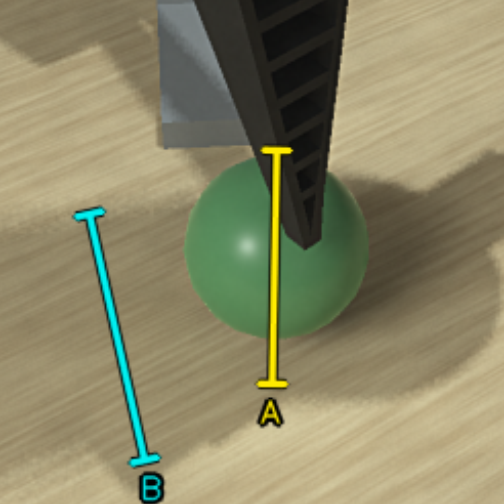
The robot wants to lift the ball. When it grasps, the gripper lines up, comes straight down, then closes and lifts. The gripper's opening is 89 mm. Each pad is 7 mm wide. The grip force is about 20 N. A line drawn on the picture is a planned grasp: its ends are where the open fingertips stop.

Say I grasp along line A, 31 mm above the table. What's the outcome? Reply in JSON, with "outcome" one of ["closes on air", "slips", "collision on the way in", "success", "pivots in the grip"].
{"outcome": "success"}
